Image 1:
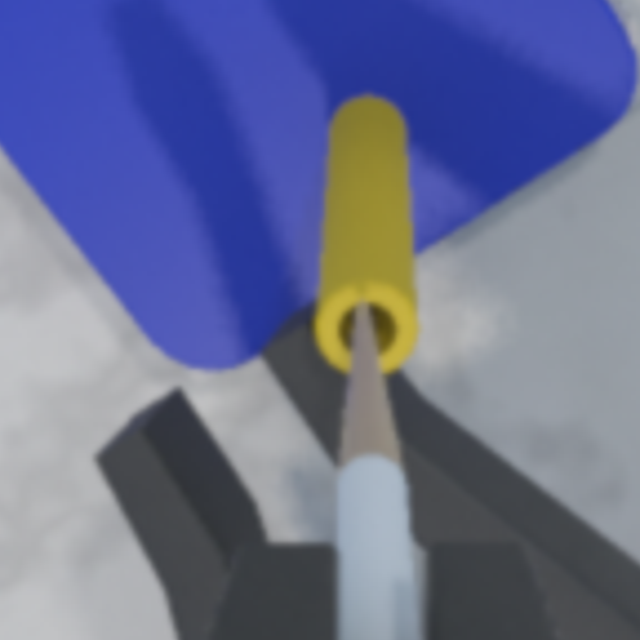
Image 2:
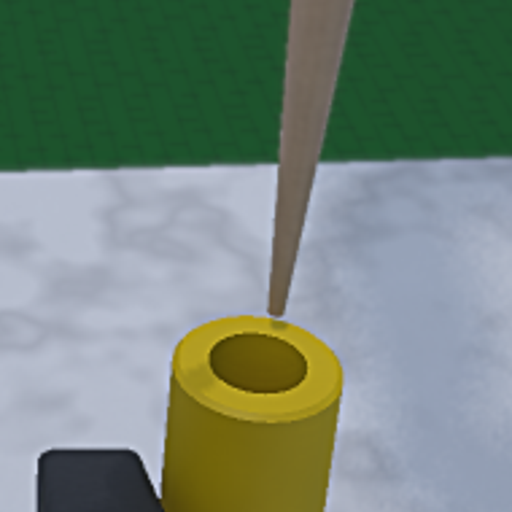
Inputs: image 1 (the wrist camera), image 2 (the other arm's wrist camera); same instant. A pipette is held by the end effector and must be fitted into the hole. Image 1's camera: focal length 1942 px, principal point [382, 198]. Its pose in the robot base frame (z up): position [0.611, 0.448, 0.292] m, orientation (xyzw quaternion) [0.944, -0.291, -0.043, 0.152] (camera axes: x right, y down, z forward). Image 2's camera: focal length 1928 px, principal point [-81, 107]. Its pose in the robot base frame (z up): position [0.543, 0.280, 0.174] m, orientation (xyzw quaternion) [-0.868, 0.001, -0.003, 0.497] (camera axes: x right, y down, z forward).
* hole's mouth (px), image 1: [367, 330]
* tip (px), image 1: [362, 305]
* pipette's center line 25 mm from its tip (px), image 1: [367, 399]
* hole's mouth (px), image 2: [258, 362]
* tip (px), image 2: [275, 312]
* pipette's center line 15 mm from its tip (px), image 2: [304, 121]
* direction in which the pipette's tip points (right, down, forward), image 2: [-0.03, 0.86, 0.51]
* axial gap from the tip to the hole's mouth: 1.8 mm
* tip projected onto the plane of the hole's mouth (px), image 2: [273, 333]
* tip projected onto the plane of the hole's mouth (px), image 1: [362, 300]
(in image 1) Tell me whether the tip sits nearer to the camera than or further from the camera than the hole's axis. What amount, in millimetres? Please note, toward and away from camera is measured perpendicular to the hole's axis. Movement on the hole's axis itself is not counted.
3.6 mm nearer
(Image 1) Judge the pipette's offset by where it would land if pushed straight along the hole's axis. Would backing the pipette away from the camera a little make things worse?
No
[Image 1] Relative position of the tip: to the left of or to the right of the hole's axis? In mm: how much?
0.6 mm left
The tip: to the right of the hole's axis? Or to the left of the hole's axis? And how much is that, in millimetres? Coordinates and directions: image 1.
0.6 mm left
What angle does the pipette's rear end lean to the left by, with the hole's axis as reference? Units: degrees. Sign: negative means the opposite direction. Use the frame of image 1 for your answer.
-1
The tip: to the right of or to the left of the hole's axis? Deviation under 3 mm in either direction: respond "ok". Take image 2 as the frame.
ok
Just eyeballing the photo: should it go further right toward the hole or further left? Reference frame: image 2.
It should go further left.
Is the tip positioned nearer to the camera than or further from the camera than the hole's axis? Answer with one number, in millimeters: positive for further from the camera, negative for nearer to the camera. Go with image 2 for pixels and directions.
3.5
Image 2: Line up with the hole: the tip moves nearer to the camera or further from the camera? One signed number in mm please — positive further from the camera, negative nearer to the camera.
-3.5
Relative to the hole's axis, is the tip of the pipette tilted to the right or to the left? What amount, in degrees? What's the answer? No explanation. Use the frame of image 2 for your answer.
1° left
